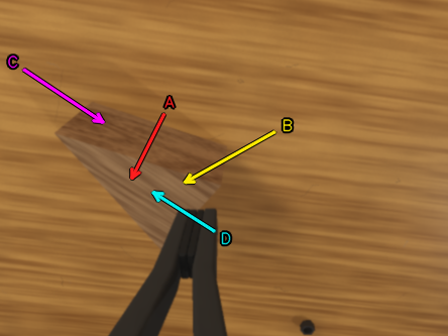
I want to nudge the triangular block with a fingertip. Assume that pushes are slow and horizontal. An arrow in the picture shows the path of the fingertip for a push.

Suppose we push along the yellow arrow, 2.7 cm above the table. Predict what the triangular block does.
It slides, and turns clockwise by about 30° (seen from above).

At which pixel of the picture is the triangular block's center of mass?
[158, 170]

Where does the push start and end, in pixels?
From [274, 132] to [185, 182]
